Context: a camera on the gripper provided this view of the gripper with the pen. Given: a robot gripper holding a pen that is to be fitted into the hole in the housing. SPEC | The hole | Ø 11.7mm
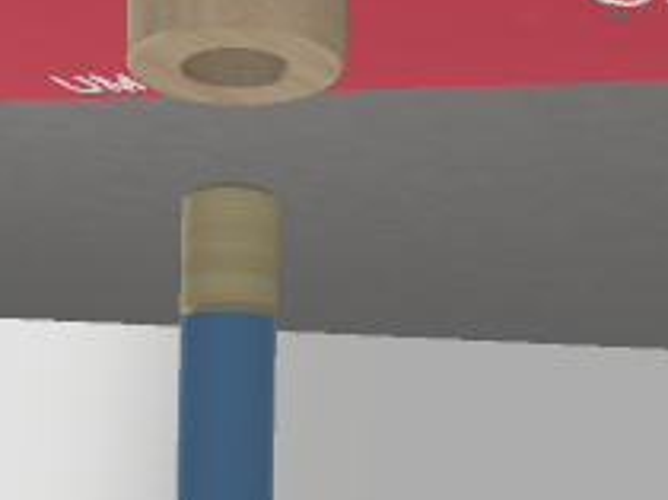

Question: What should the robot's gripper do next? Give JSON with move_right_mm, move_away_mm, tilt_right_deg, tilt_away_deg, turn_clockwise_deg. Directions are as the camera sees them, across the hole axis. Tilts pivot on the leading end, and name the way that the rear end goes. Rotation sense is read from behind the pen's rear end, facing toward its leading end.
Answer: {"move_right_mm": 0.3, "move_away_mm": 0.1, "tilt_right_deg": 0, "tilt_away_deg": 0, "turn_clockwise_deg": 0}

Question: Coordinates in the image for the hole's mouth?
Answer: [235, 68]

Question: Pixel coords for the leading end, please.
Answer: [231, 192]

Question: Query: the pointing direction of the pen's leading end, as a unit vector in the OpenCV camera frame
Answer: [0.02, -1.00, 0.01]

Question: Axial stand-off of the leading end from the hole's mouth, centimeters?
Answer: 1.30 cm

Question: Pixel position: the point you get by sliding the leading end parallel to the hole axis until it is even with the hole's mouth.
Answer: [233, 68]
